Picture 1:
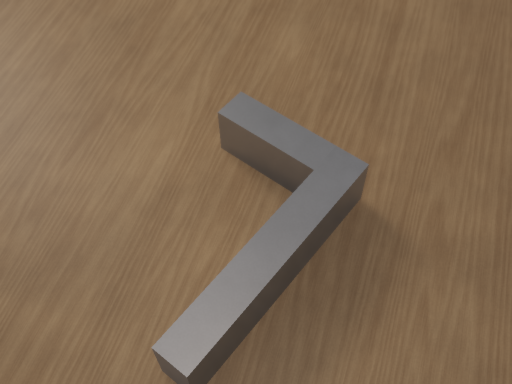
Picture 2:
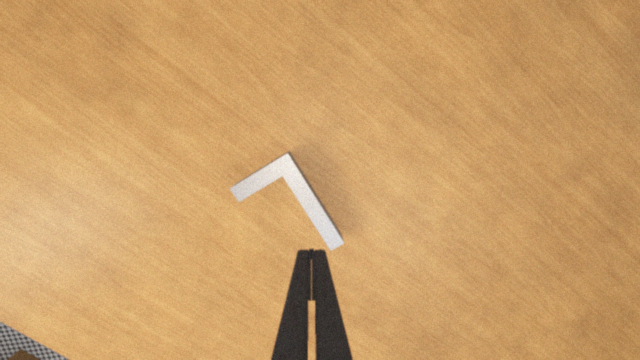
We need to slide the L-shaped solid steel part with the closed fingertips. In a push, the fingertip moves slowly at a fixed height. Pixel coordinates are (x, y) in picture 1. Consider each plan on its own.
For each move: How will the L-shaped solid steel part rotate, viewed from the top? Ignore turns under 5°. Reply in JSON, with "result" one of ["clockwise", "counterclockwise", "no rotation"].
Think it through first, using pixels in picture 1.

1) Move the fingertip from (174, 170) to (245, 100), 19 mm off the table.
Center of mass: (272, 222)
Looking along the push, its line passes 51 mm left of the center of mass.
Pushing on the left turns it clockwise.
Answer: {"result": "clockwise"}

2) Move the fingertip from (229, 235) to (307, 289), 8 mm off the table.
Center of mass: (272, 222)
Looking along the push, its line passes 15 mm right of the center of mass.
Pushing on the right turns it counterclockwise.
Answer: {"result": "counterclockwise"}

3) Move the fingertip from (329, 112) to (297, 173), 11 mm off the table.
Center of mass: (272, 222)
Looking along the push, its line passes 1 mm right of the center of mass.
That leaves almost no lever to turn it.
Answer: {"result": "no rotation"}

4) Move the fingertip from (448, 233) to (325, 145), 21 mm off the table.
Center of mass: (272, 222)
Looking along the push, its line passes 45 mm right of the center of mass.
Pushing on the right turns it counterclockwise.
Answer: {"result": "counterclockwise"}

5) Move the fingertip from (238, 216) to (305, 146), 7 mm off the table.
Center of mass: (272, 222)
Looking along the push, its line passes 16 mm left of the center of mass.
Pushing on the left turns it clockwise.
Answer: {"result": "clockwise"}
